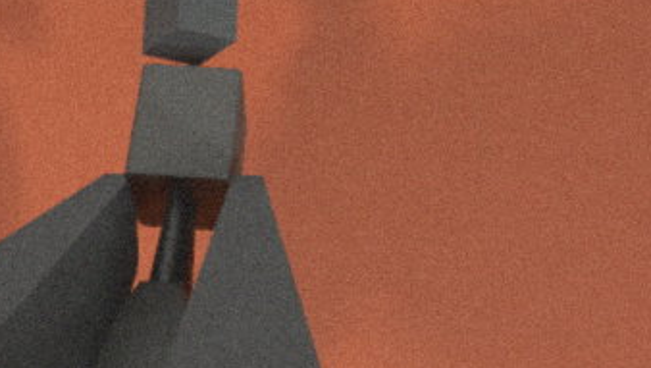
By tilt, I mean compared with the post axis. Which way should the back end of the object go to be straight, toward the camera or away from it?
Away from the camera, by 12°.

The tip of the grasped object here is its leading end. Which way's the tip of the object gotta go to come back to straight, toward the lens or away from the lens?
Toward

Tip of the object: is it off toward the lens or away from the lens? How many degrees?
Away from the lens, 12°

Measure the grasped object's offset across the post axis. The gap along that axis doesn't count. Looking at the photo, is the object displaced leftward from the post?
No

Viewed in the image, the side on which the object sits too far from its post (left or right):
Right

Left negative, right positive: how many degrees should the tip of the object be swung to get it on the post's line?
-5°

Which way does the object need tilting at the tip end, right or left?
Left

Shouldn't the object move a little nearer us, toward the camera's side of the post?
Yes

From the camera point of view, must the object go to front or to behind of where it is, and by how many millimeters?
To front, 4.4 mm

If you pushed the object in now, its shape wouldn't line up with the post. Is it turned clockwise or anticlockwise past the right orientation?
It's turned anticlockwise past it.
